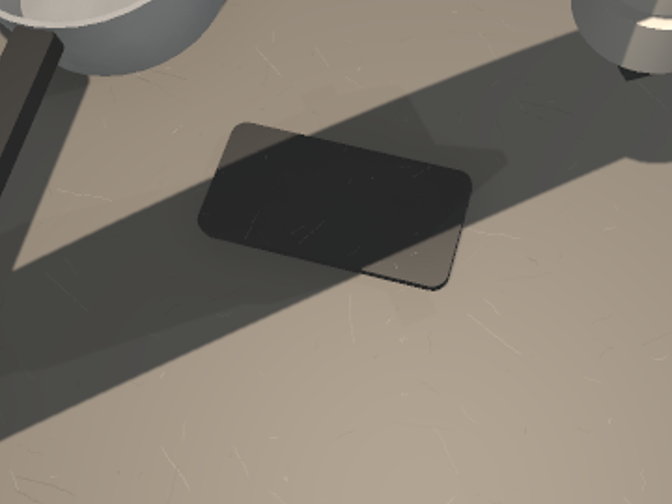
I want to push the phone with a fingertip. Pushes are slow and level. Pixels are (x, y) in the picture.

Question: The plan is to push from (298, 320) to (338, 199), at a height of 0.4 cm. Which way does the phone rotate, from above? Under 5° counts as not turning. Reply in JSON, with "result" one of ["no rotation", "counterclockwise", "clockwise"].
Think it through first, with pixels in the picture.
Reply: In the picture, it goes mostly up.
The center of mass is at (336, 203).
The push's line passes through the center of mass.
Pushing up, through the center of mass, slides it with almost no turn.
Answer: {"result": "no rotation"}
